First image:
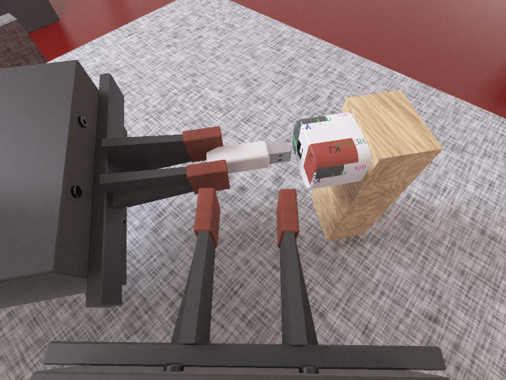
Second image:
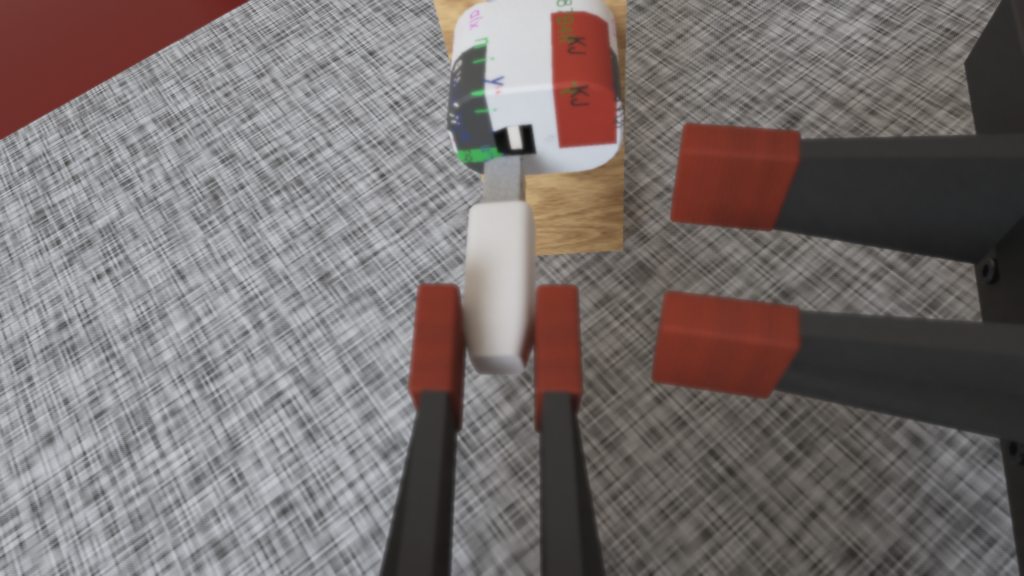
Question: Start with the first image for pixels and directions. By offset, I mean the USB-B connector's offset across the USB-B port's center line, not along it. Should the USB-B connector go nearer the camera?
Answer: Yes
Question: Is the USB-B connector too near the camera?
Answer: No
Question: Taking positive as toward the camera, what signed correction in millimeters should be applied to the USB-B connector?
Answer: +4.0 mm
